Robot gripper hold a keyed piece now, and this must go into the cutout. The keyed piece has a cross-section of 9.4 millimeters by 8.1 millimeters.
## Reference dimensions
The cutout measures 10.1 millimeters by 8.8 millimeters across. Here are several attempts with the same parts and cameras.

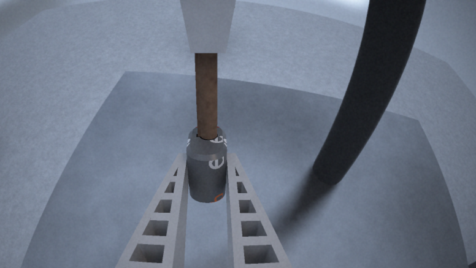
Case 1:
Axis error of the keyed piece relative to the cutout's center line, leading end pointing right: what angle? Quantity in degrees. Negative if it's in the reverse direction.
0
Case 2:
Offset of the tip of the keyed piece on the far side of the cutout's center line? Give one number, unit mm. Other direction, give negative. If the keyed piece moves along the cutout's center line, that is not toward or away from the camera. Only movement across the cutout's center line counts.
-0.1
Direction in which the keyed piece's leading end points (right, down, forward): [0.01, 0.80, 0.60]

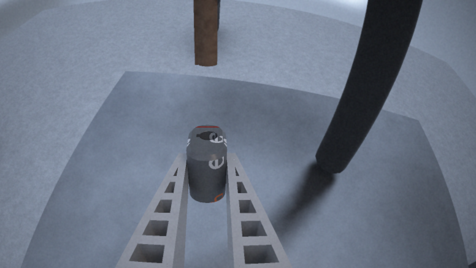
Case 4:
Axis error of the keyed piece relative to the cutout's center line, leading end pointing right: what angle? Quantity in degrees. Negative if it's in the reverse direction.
0
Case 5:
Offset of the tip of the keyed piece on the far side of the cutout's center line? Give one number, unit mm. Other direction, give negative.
0.0
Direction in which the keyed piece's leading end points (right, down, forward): [0.00, 0.80, 0.60]

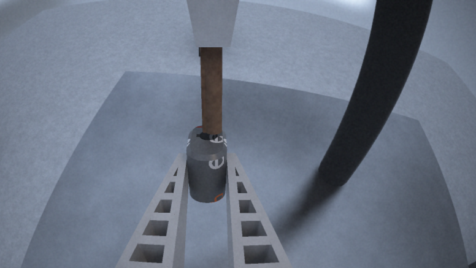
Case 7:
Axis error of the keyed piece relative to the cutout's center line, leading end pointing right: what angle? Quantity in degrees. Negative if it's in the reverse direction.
0
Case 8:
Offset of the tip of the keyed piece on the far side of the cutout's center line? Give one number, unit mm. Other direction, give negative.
0.9
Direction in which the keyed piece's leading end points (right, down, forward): [0.01, 0.83, 0.56]

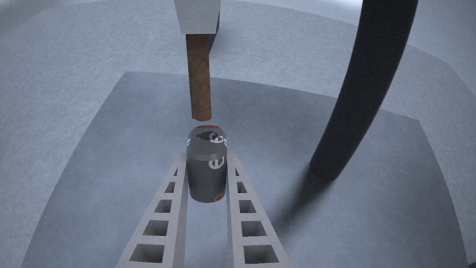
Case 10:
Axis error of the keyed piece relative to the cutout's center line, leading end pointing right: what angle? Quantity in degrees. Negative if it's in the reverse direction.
2
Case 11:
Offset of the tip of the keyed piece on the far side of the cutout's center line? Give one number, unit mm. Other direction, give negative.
4.9
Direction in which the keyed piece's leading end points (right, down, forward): [0.04, 0.80, 0.60]

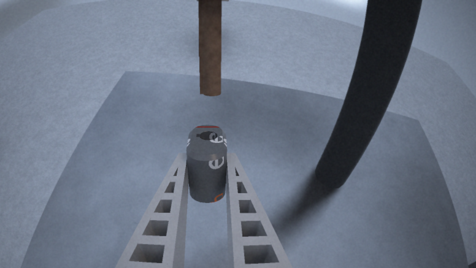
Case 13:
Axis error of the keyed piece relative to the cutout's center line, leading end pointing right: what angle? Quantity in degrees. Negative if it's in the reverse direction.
0
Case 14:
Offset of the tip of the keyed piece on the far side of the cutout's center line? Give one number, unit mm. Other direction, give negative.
1.4
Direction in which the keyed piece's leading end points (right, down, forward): [0.00, 0.83, 0.55]

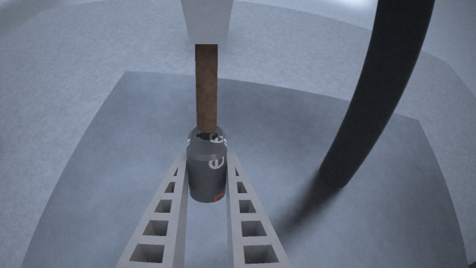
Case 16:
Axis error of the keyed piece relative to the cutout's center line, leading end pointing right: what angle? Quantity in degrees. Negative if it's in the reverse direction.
0
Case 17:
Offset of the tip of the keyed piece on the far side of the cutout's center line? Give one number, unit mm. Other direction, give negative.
-0.1
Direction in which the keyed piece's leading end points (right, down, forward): [-0.01, 0.80, 0.60]

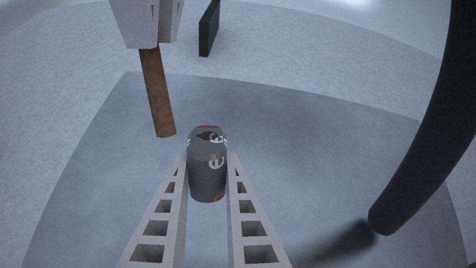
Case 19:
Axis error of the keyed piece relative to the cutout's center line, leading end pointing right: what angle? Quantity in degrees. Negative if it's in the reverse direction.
8
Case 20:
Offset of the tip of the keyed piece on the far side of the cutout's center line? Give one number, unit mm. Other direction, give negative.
-5.6
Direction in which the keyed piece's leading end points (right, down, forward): [0.17, 0.93, 0.33]

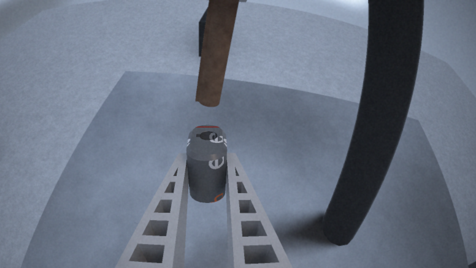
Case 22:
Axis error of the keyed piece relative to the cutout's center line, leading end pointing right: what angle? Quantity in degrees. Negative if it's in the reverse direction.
-8
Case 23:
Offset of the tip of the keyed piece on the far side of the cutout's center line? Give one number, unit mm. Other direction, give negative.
-15.5
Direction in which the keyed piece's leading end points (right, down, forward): [-0.15, 0.70, 0.70]
